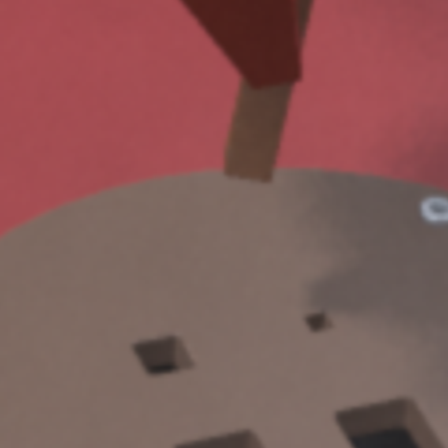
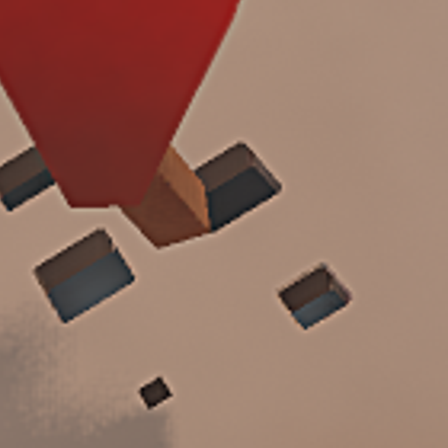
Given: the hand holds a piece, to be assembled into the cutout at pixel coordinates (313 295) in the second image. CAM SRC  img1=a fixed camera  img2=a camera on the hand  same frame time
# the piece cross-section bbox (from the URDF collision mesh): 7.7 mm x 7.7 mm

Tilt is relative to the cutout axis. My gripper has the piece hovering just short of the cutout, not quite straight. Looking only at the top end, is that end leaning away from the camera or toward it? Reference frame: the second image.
Toward the camera.

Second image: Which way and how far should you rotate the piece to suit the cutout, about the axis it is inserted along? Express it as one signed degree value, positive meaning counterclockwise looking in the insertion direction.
+24°

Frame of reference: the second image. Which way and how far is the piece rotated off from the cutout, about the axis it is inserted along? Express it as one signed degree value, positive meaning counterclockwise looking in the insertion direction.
-24°

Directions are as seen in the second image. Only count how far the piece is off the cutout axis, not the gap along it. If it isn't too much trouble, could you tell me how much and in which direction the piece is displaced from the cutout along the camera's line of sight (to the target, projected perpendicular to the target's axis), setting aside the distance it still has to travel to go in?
5.4 mm toward the camera

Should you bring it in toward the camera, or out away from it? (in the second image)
Out away from it

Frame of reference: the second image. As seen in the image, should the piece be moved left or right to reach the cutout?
Right

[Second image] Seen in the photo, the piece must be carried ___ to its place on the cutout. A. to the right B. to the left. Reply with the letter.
A

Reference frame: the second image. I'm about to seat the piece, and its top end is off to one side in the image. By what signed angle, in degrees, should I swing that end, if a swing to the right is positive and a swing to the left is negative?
8°
